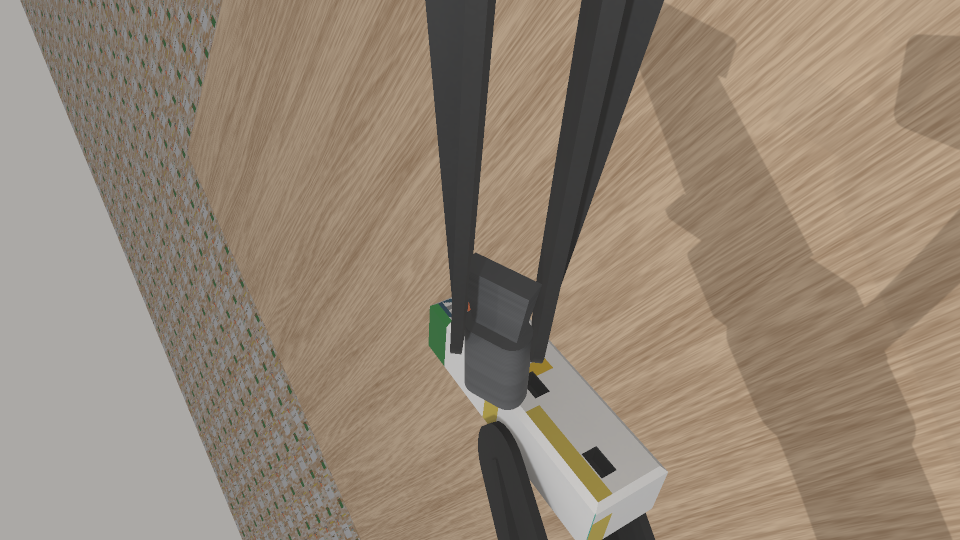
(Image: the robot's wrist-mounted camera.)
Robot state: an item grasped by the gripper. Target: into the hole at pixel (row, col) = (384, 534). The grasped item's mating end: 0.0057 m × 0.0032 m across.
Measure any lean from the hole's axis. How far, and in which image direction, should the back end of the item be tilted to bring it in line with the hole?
2° to the right
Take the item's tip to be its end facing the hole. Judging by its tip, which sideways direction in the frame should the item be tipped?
Left
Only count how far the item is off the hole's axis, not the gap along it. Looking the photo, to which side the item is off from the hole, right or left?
Left
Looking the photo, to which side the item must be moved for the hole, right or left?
Right
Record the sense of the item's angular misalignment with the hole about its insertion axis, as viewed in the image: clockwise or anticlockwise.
anticlockwise
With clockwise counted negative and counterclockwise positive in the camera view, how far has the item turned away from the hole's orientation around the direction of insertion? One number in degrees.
+24°
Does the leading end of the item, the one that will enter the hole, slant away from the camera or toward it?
away
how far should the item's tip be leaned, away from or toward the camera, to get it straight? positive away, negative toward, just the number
-5°
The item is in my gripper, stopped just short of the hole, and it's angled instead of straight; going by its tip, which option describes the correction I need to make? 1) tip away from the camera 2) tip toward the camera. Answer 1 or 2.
2
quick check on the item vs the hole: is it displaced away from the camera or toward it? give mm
toward the camera, 6.1 mm
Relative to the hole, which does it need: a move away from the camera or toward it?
away
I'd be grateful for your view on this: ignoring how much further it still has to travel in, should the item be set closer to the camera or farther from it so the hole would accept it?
farther
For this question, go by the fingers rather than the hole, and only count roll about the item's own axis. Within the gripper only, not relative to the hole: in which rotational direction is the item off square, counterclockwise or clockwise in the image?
Clockwise
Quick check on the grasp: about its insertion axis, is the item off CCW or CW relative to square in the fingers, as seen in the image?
CW
